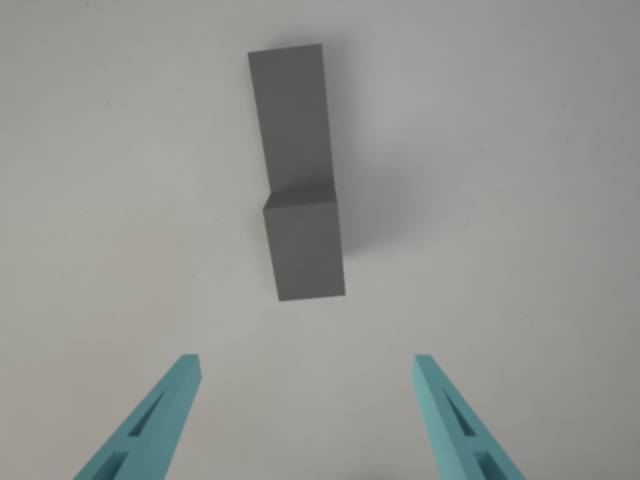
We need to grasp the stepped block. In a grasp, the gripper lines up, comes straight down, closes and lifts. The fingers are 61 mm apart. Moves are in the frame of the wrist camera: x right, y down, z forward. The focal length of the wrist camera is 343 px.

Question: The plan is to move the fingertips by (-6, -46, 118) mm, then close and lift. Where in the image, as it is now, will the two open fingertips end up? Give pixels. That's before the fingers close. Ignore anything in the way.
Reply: (255, 224) and (352, 224)

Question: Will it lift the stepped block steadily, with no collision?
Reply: Yes
